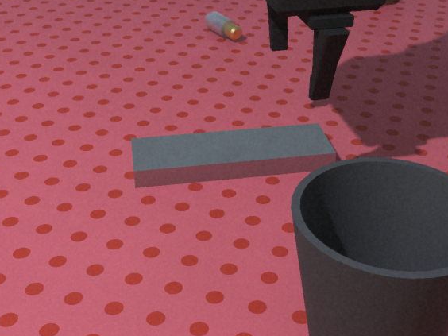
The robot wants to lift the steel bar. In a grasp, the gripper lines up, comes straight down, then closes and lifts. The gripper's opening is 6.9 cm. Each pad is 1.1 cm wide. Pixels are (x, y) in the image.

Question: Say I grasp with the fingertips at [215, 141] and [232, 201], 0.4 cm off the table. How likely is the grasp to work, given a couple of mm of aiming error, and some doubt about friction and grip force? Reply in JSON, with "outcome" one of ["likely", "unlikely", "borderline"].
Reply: {"outcome": "borderline"}
